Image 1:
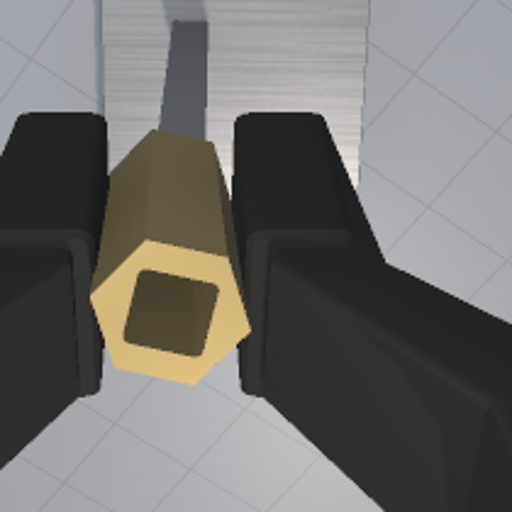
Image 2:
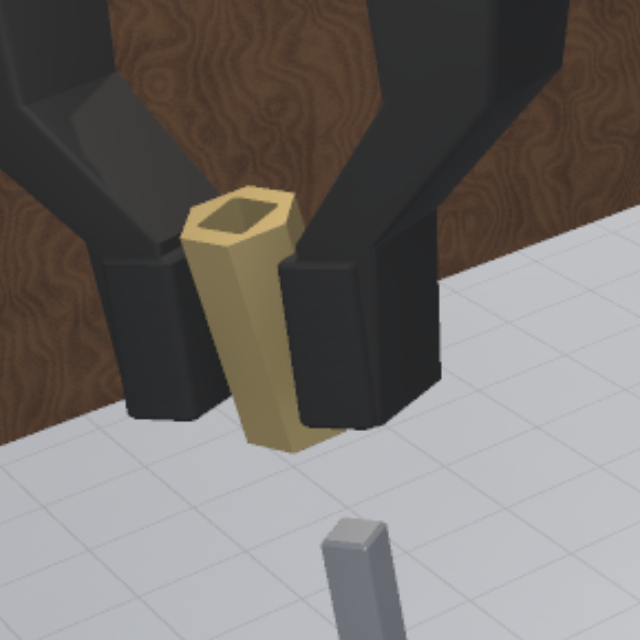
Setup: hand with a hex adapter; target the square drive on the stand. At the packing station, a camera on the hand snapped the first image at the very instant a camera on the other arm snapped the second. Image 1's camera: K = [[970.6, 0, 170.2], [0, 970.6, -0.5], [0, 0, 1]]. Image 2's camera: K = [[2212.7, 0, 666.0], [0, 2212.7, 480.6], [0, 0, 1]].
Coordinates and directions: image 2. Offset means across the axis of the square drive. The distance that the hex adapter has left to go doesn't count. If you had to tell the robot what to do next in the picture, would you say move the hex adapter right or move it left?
I'd say move it right.
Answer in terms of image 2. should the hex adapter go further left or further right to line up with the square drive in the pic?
further right
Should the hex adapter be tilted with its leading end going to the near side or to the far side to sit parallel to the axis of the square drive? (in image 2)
near side
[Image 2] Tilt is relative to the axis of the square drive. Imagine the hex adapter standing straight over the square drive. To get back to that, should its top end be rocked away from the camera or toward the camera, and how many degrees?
Away from the camera, 4 degrees.
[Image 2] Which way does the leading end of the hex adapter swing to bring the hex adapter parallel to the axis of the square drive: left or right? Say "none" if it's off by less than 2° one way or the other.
left
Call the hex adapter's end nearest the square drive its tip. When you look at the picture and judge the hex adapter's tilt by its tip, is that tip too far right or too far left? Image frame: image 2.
The tip is too far right.
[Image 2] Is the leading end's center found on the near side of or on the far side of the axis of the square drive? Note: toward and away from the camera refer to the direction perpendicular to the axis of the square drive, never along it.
near side
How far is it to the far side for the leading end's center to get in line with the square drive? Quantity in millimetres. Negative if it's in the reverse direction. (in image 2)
6.8
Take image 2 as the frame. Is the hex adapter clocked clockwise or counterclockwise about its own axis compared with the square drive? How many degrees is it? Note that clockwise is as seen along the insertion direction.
13° clockwise
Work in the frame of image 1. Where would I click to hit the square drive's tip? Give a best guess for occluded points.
[180, 164]
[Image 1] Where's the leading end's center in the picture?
[170, 184]
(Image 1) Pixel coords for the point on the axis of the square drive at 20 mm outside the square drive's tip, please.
[174, 248]
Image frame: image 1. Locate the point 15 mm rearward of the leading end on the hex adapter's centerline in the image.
[170, 245]
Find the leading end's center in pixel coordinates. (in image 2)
[302, 422]
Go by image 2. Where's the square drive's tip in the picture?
[353, 530]
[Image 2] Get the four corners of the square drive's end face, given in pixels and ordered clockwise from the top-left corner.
[342, 517], [381, 521], [363, 544], [324, 539]
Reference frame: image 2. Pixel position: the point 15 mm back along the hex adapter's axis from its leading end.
[267, 312]
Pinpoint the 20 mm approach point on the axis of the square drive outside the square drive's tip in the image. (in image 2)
[326, 386]
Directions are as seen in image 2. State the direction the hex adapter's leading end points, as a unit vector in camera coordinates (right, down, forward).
[0.16, 0.80, 0.58]
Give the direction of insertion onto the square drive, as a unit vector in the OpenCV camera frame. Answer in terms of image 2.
[0.08, 0.86, 0.51]
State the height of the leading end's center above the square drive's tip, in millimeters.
19.5
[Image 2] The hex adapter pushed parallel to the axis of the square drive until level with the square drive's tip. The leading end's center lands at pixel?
[329, 564]
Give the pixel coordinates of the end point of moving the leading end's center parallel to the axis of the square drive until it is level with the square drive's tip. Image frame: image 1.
[177, 110]
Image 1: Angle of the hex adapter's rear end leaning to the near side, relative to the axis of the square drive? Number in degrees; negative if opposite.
6
